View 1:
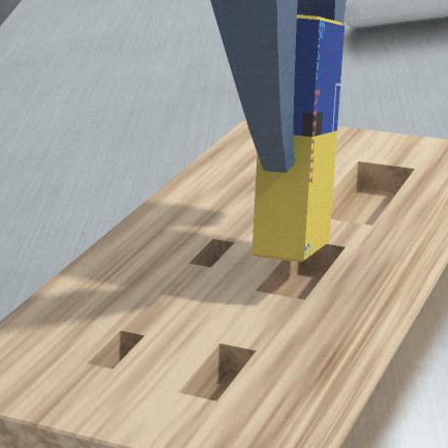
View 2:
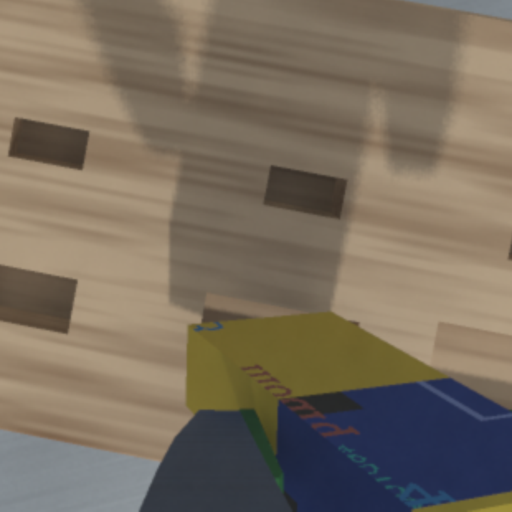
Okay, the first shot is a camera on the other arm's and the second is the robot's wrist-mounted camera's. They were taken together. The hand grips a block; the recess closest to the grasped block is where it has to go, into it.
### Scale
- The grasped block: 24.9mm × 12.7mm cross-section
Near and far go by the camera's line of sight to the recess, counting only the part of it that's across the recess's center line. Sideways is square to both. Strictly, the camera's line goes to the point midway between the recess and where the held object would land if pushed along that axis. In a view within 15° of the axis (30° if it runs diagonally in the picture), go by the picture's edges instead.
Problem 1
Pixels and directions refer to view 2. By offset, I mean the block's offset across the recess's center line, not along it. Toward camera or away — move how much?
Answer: 2.1 mm away from the camera.

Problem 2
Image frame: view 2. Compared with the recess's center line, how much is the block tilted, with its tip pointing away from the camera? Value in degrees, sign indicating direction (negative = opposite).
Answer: -12

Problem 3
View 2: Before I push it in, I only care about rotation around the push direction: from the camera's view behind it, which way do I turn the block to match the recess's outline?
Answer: Clockwise

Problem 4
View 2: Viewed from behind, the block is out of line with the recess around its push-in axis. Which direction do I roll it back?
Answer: Clockwise

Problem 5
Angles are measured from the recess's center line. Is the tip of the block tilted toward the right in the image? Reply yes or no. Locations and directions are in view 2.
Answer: no
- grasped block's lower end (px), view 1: (292, 250)
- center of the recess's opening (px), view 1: (302, 268)
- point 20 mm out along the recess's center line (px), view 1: (294, 199)
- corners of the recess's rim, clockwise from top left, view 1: (299, 239), (345, 246), (304, 299), (255, 290)
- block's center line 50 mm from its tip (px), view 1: (305, 42)
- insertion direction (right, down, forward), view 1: [0.03, 0.83, 0.55]
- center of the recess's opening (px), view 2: (275, 346)
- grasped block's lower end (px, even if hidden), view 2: (258, 355)
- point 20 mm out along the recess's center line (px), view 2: (292, 387)
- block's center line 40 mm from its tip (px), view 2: (419, 478)
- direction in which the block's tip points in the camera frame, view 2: [-0.31, -0.09, 0.95]
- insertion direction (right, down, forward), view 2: [0.05, -0.03, 1.00]
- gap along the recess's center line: 7.6 mm
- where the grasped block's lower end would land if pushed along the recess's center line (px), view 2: (253, 341)
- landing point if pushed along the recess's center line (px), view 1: (295, 275)

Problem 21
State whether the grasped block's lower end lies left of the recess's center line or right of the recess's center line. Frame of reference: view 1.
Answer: left

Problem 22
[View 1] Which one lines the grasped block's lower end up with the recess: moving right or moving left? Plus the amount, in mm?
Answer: right, 1.9 mm
